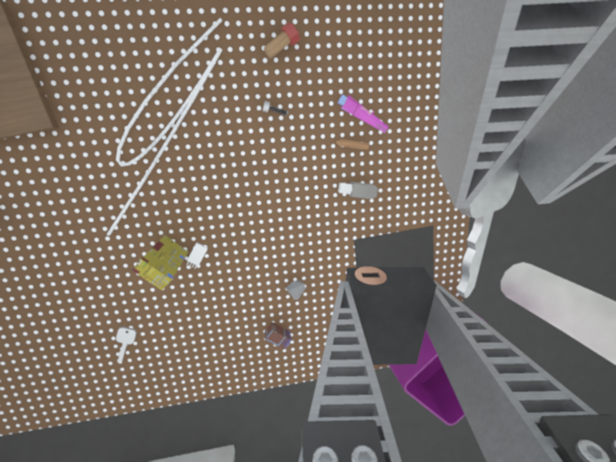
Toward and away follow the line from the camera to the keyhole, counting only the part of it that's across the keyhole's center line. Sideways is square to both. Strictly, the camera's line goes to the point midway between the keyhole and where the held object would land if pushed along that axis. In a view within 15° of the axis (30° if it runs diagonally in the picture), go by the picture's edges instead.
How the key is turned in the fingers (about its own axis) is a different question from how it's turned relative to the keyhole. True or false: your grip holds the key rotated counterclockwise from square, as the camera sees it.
True
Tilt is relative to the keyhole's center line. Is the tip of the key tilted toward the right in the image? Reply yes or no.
yes
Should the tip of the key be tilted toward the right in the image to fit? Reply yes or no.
no
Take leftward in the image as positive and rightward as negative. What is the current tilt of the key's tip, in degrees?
-3°
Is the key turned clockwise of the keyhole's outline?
No.
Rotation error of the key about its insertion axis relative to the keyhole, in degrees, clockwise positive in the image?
-29
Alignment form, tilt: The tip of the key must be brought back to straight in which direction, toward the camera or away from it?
The tip must be brought back 2° toward the camera.
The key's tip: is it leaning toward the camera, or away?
away
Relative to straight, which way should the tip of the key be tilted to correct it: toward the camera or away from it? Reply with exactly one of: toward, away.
toward
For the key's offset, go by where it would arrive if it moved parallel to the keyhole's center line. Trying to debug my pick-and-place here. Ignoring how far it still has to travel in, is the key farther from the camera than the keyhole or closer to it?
Closer
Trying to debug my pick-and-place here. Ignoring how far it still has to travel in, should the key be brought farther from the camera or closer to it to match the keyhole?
Farther
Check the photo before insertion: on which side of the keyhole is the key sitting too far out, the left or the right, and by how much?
The right, 32.3 mm
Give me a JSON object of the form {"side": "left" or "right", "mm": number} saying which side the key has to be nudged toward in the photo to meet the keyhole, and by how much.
{"side": "left", "mm": 32.3}
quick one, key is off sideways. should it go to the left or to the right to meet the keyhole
to the left
